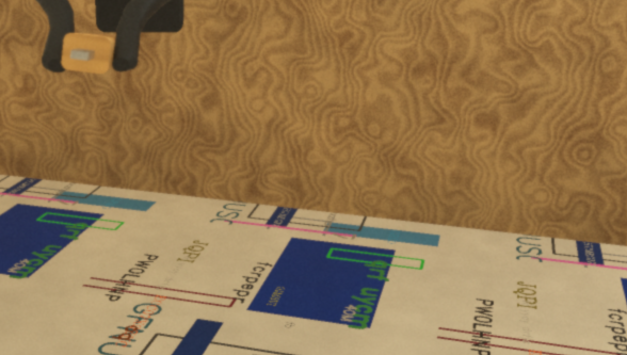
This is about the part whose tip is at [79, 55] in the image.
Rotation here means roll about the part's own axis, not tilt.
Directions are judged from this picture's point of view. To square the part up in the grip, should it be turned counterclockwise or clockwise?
Counterclockwise
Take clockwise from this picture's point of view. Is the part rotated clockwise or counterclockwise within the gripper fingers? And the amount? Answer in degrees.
Clockwise, 8°
